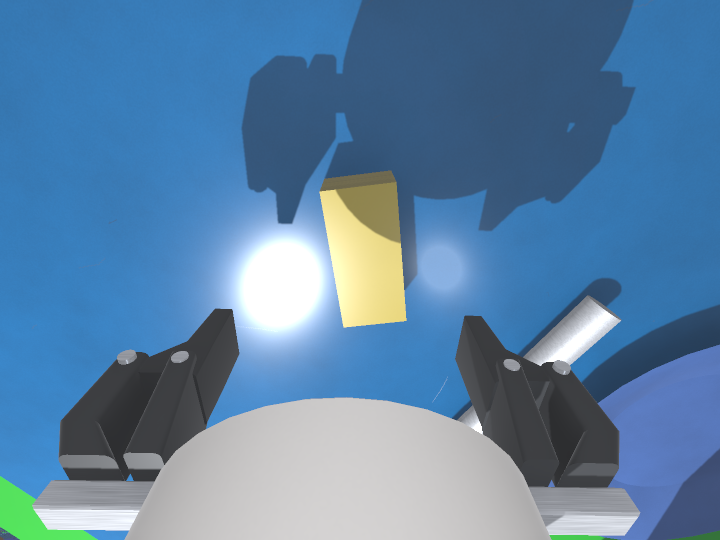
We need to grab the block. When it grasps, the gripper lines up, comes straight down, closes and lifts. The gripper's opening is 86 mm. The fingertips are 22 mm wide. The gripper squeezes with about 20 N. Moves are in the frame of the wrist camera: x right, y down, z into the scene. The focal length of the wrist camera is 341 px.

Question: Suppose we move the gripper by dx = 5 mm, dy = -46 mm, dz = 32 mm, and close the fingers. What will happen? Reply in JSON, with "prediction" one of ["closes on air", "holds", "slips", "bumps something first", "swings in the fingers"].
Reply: {"prediction": "holds"}
